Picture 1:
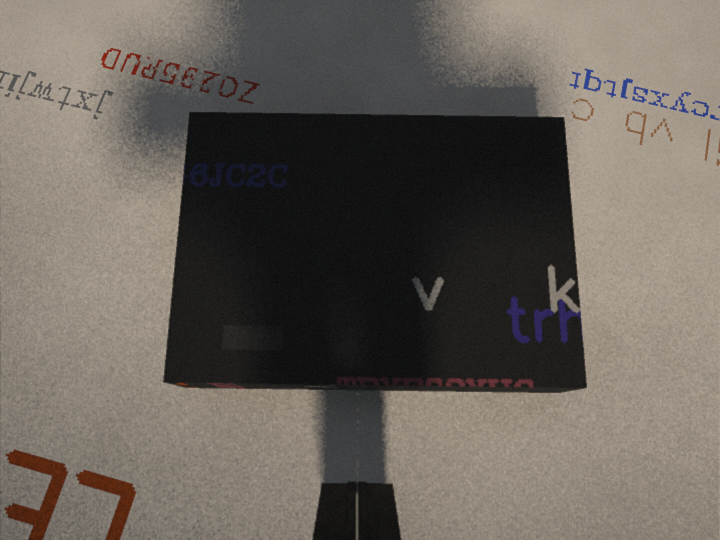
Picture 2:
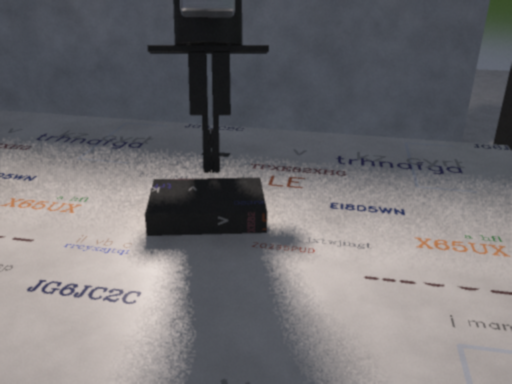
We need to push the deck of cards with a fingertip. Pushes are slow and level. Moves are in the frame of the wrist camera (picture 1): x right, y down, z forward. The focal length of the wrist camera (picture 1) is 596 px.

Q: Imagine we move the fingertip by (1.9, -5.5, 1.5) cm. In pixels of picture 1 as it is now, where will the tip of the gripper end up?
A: (435, 268)

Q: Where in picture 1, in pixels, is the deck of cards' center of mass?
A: (374, 252)

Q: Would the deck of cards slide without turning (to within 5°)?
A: No
